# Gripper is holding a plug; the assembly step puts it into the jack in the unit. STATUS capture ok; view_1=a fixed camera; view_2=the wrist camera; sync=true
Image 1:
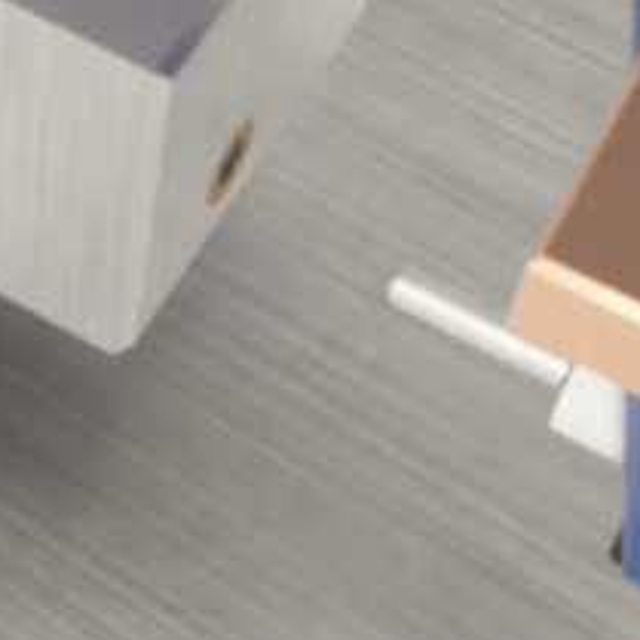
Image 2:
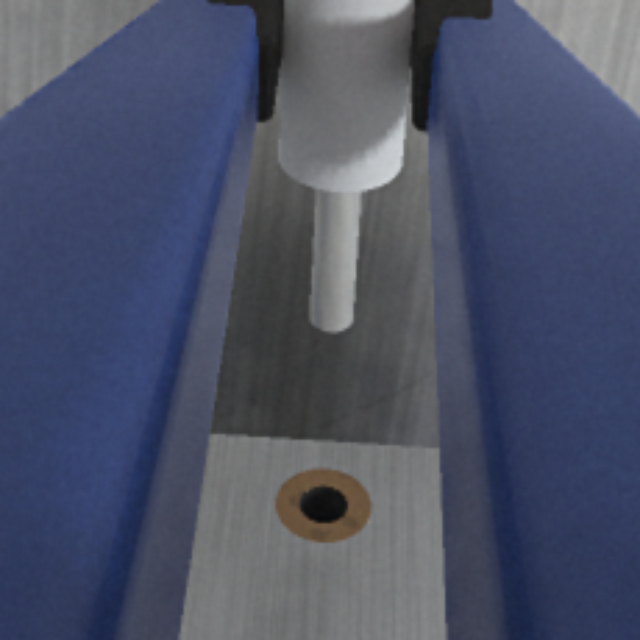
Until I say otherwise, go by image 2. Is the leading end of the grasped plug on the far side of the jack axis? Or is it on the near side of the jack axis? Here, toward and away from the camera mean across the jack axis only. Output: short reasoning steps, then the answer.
Image 2: tip at (331, 323), jack at (323, 504)
Image 1: tip at (391, 279), jack at (230, 162)
Let g be the gap along the axis, d the offset away from image 2's camera, and s the offset to the right in image 2
s ≈ -0.4 mm
In image 2 it looks 15.8 mm out along the axis: 0.7 g + 0.72 d = 15.8
In image 1 it looks 17.8 mm out along the axis: 0.98 g + 0.17 d - 0.13 s = 17.8
Solving: g = 17.2 mm, d = 5.2 mm
=> far side

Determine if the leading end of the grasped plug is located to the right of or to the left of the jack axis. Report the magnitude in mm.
0.4 mm left

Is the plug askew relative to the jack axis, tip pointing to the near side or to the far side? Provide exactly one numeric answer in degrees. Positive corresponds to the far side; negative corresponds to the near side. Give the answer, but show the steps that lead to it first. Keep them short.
Tip at (331, 323)
30 mm back along its center line: (347, 35)
If it were straight, that would be at (349, 34)
The difference has a component of 0.3 px to the near side
At about 5.34 px/mm, that's 0.3 / 5.34 = 0.1 mm
Its tail end leans asin(0.1 / 30) = 0° that way
=> 0
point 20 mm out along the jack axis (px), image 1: (427, 261)
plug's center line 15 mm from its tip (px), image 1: (544, 355)
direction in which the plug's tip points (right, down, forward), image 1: [-0.86, -0.39, 0.34]
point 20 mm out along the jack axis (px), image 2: (334, 336)
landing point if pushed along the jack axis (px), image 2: (322, 463)
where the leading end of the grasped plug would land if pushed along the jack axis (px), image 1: (226, 195)
